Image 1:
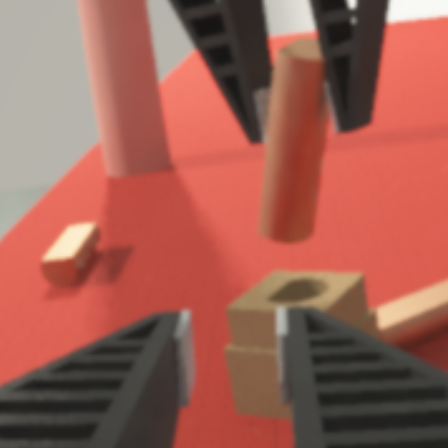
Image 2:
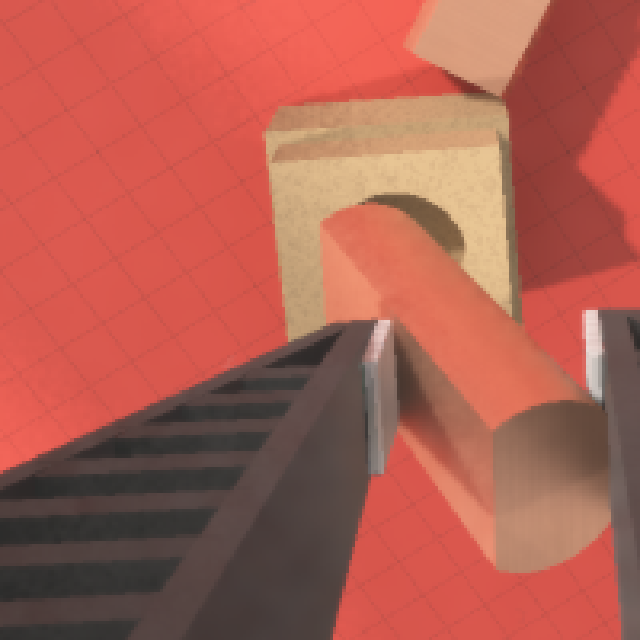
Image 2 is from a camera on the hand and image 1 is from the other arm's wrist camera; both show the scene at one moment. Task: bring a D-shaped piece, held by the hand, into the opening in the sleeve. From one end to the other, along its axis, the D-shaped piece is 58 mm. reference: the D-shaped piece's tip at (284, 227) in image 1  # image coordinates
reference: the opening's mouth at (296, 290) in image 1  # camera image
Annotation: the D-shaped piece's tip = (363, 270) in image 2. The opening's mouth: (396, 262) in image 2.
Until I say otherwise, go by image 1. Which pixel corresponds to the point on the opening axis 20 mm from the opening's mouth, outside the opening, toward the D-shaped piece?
(286, 227)
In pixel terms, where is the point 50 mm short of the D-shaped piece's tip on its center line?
(302, 74)
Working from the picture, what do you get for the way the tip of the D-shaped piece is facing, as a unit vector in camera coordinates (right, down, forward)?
[-0.14, 0.85, 0.51]
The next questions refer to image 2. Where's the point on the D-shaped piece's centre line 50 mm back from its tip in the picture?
(512, 448)
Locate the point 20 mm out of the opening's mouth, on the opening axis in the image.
(392, 305)
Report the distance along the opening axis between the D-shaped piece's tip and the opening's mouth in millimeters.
18.6 mm
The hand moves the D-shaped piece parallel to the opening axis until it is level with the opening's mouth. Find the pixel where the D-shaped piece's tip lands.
(369, 233)
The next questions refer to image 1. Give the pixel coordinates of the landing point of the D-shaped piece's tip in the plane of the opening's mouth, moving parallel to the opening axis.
(293, 284)
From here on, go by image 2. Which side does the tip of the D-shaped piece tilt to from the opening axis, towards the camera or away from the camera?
Towards
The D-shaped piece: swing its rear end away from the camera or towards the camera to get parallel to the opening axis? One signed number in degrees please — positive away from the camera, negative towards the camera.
-4
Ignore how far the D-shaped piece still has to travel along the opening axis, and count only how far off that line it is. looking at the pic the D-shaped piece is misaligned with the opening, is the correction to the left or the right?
to the right
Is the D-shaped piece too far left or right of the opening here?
left
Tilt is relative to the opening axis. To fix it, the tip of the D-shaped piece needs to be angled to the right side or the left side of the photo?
It needs to be angled to the right side.
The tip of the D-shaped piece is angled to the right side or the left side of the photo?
It is angled to the left side.
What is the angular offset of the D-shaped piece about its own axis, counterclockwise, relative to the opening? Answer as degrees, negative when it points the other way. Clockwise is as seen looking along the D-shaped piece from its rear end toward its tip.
-2
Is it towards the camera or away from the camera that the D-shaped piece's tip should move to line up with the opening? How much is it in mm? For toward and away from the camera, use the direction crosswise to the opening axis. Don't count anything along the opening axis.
Away, 3.8 mm
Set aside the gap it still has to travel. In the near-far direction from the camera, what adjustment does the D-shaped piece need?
Move it farther from the camera.
